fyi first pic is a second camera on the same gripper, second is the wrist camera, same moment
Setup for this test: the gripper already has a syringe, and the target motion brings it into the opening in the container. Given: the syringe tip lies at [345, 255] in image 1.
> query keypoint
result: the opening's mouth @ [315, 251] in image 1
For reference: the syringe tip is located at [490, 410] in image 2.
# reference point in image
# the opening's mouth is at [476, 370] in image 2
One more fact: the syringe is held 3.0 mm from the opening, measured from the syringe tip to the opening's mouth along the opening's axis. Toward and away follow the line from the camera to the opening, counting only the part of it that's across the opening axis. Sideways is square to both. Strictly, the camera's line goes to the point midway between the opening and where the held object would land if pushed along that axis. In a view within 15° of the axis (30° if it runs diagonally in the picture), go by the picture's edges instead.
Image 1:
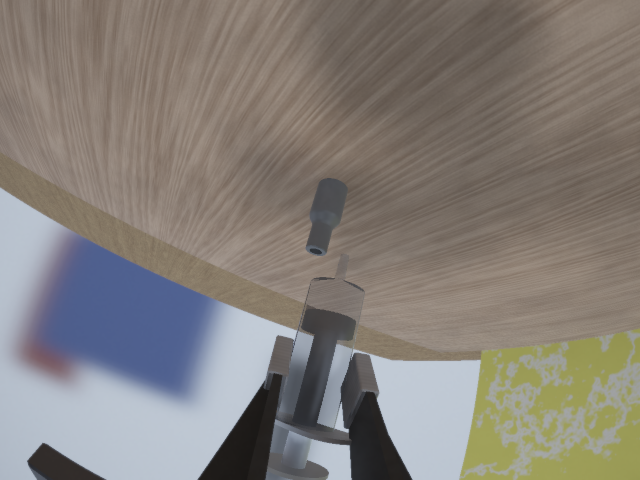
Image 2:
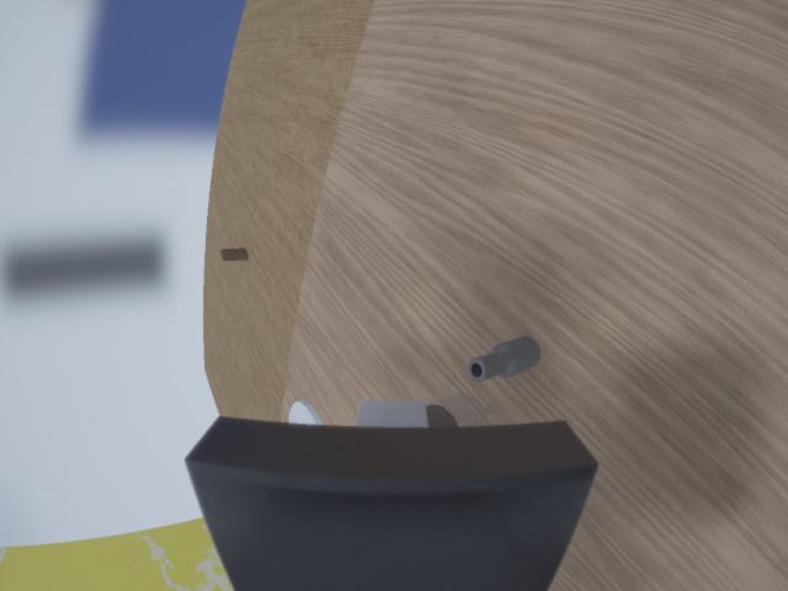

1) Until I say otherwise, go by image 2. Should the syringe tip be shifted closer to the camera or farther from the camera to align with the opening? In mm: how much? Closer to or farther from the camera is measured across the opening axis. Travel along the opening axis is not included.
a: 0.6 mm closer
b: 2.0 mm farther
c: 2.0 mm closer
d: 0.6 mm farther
b
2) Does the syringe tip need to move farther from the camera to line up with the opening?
yes
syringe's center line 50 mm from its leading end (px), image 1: [312, 390]
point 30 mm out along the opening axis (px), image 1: [296, 322]
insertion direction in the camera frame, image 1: [0.23, -0.87, 0.44]
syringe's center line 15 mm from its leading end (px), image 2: [460, 423]
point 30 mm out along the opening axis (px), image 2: [411, 391]
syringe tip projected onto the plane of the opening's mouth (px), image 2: [495, 407]
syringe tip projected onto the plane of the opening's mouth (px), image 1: [346, 248]
